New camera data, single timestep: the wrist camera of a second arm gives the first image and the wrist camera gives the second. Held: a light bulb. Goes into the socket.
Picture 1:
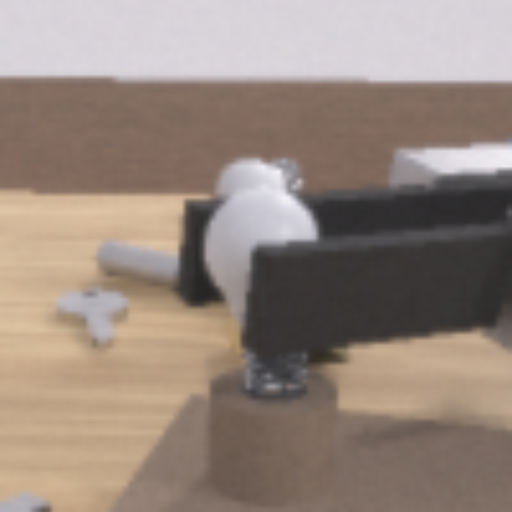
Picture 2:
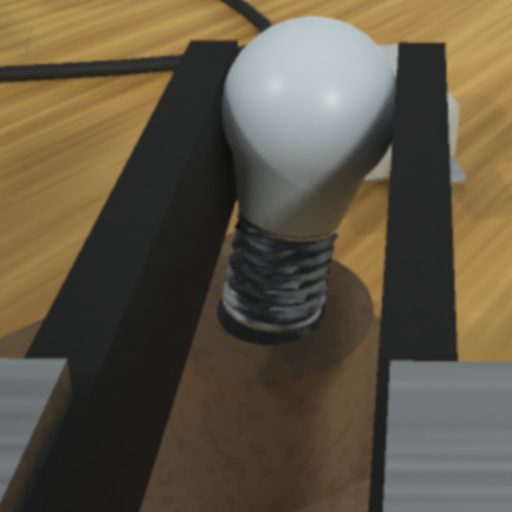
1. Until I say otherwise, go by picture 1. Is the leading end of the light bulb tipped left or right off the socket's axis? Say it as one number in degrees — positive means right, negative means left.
10
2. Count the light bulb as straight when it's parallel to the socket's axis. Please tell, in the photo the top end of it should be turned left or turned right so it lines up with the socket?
right
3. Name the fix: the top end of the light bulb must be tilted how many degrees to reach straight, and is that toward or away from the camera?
3 degrees toward the camera
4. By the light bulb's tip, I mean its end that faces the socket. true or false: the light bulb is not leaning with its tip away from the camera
true
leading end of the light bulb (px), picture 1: [278, 382]
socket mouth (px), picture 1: [273, 389]
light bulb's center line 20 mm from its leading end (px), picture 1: [264, 274]
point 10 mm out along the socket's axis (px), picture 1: [276, 336]
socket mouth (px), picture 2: [271, 308]
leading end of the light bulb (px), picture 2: [271, 305]
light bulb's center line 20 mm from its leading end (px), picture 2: [303, 144]
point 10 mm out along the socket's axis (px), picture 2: [274, 233]
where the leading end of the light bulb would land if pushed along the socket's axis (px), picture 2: [271, 313]
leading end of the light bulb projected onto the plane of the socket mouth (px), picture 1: [277, 388]
